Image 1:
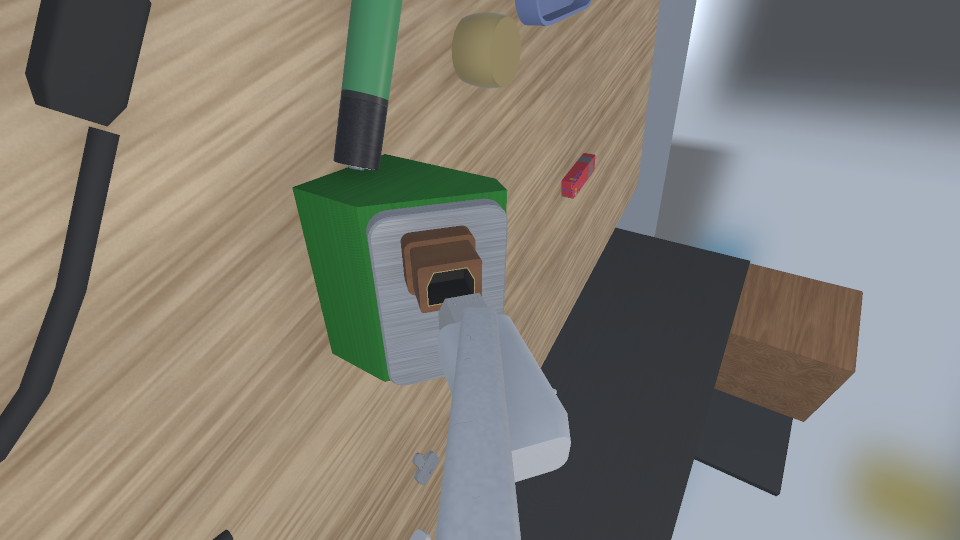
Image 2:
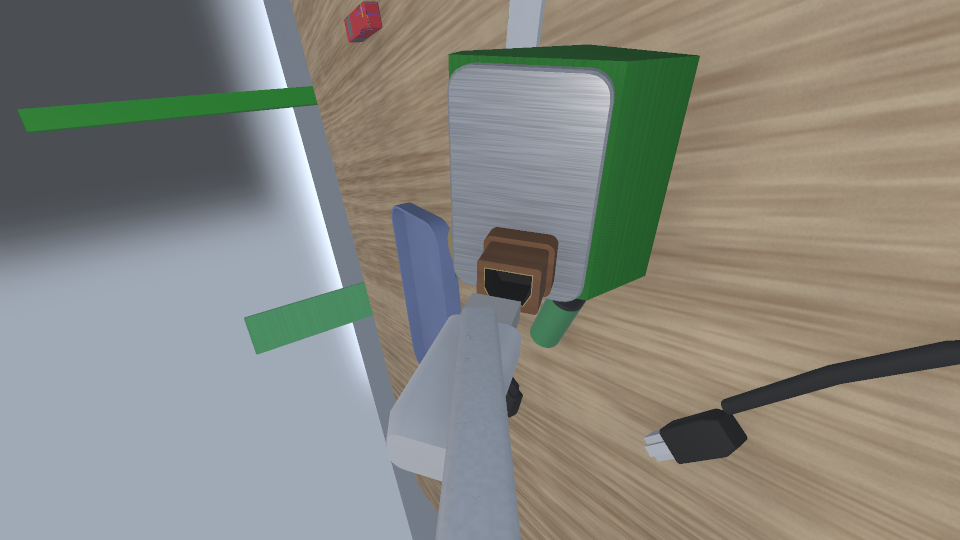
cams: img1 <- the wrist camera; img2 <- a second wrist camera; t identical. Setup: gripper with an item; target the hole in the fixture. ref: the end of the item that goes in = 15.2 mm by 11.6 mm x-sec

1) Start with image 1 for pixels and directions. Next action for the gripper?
It's lined up and straight, so push it straight in.

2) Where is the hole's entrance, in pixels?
(451, 286)

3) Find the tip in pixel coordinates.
(462, 310)

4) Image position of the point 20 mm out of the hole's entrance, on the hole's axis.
(468, 322)

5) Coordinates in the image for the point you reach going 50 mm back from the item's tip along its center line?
(525, 447)

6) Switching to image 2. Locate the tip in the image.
(496, 312)

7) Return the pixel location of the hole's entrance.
(507, 287)

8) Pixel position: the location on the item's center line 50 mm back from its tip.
(431, 446)

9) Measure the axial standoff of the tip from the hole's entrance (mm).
13.9 mm

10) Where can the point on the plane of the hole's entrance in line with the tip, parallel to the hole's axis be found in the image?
(507, 287)

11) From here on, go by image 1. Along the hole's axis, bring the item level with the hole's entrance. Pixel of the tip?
(451, 286)
